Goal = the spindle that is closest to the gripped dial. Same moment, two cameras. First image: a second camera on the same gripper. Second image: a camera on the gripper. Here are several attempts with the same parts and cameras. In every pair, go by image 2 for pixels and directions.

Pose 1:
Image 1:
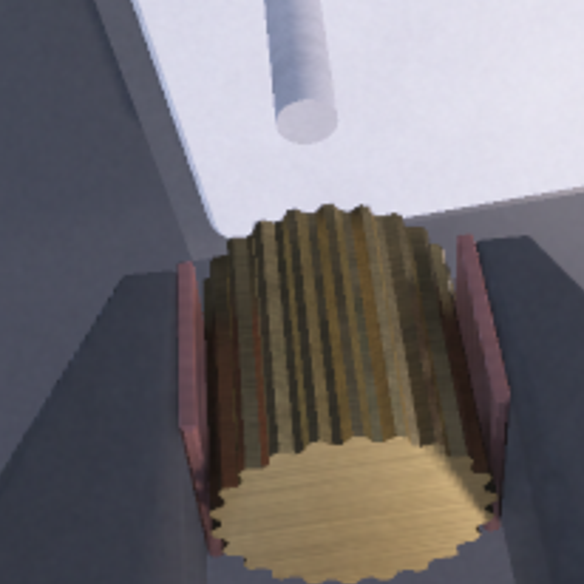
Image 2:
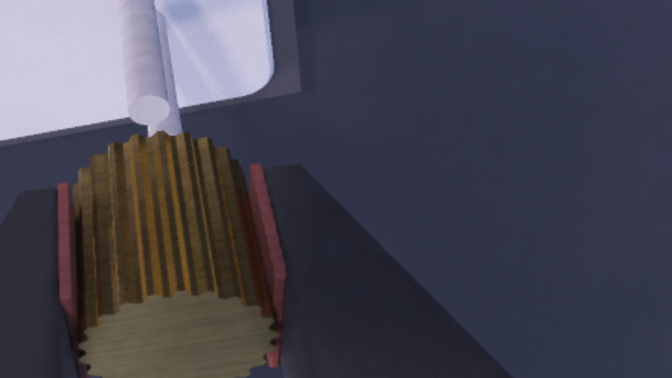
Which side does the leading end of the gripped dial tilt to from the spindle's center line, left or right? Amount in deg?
0°
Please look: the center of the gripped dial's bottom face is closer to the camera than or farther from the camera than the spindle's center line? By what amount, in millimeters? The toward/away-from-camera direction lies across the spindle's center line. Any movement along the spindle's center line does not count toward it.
Closer, 3.1 mm
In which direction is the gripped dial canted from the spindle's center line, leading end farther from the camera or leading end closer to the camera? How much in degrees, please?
0°

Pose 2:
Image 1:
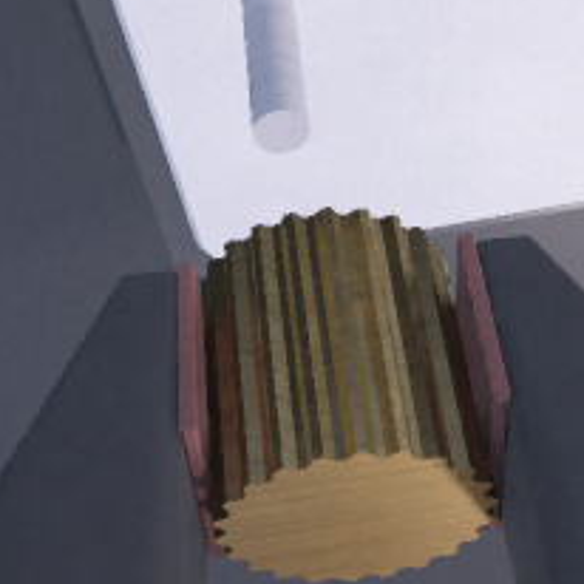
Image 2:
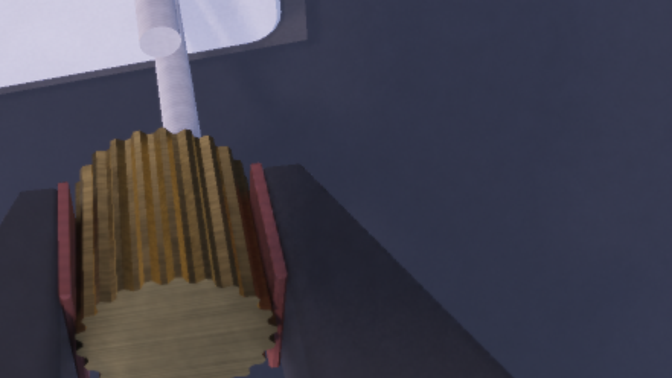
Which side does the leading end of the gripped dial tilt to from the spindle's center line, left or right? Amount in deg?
Right, 1°
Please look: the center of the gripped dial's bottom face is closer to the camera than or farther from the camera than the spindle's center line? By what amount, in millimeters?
Farther, 2.9 mm
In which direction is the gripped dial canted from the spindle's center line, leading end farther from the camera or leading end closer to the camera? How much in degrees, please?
Farther, 6°

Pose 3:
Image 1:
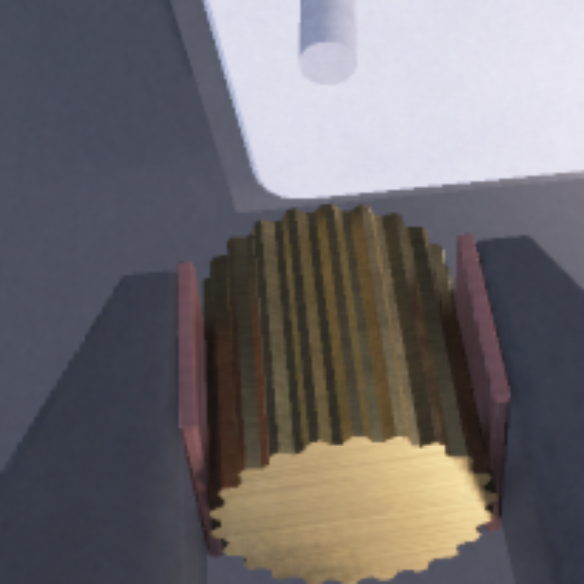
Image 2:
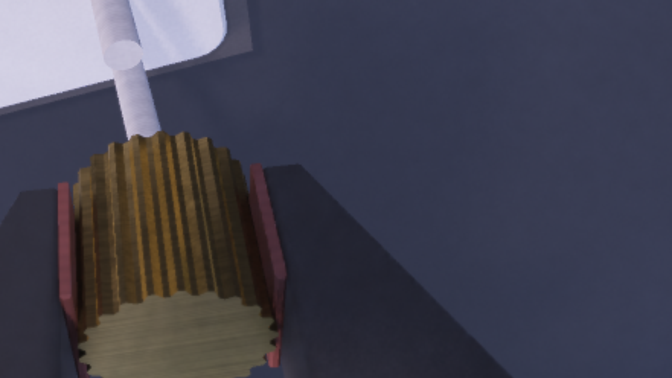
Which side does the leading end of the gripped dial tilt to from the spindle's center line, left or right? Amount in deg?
Right, 6°
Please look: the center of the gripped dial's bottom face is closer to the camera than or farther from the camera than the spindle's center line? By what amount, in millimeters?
Closer, 1.5 mm

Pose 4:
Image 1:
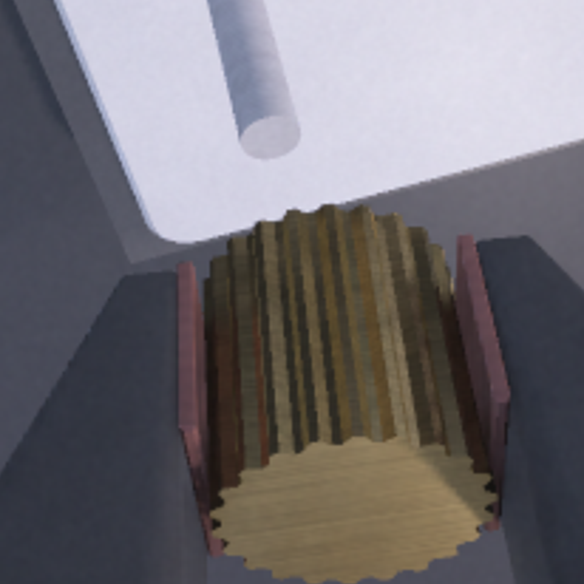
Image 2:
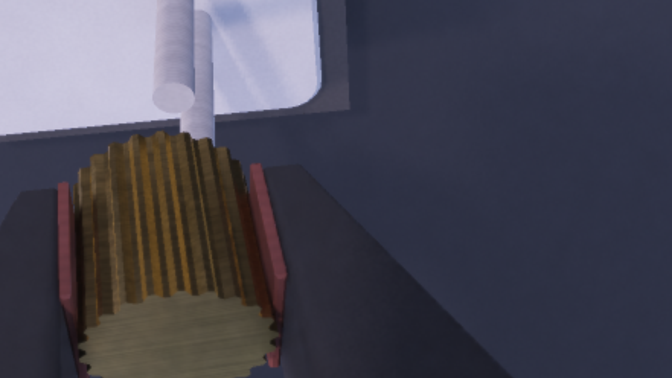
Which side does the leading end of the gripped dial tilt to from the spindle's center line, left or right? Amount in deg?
Left, 7°
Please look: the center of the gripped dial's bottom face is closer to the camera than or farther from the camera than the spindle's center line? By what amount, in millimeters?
Closer, 0.8 mm
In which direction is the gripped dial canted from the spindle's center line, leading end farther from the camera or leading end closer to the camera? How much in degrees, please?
Closer, 2°
